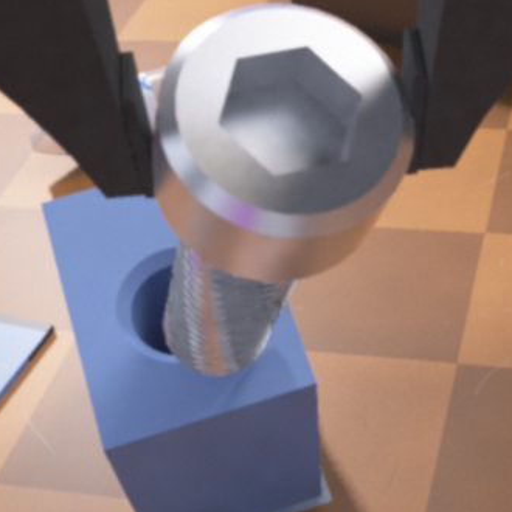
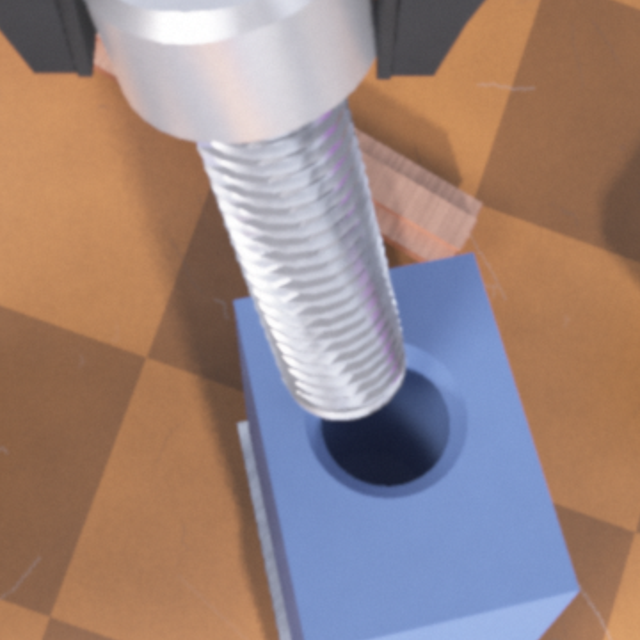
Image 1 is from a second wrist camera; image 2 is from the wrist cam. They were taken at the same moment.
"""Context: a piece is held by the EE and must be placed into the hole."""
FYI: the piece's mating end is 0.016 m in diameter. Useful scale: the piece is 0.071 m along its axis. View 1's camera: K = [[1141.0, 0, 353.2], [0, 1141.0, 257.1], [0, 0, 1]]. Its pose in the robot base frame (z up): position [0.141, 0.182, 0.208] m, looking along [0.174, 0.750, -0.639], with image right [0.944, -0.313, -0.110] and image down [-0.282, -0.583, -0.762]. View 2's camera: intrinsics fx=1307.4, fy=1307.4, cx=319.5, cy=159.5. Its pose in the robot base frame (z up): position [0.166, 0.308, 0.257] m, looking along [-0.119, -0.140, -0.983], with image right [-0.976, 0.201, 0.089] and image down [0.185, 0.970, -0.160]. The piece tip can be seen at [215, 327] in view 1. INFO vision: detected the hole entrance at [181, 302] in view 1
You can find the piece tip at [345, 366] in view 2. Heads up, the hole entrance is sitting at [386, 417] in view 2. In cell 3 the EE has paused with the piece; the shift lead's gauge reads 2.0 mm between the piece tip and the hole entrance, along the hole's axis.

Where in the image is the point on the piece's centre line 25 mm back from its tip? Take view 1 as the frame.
[234, 272]
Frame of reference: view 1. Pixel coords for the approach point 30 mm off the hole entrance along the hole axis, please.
[154, 197]
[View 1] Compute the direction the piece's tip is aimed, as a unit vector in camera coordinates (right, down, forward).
[-0.21, 0.34, 0.92]
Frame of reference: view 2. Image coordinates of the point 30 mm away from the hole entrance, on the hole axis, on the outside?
[401, 322]
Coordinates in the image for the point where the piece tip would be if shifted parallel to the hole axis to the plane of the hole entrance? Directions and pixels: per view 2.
[345, 372]
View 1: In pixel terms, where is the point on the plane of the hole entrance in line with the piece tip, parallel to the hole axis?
[216, 333]
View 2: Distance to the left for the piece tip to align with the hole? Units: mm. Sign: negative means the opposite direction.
-5.8
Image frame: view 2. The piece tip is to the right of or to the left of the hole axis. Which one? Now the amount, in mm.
5.8 mm left
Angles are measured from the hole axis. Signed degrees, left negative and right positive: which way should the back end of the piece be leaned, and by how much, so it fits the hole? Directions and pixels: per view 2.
+12°
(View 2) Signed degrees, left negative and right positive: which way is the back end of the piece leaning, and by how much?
-12°
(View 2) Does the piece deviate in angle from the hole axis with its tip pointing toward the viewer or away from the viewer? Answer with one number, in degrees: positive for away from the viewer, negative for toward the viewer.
-9
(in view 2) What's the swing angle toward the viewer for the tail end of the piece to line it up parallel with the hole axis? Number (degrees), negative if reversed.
9
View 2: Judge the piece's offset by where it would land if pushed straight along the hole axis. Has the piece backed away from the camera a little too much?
Yes
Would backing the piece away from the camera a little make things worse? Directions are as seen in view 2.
Yes
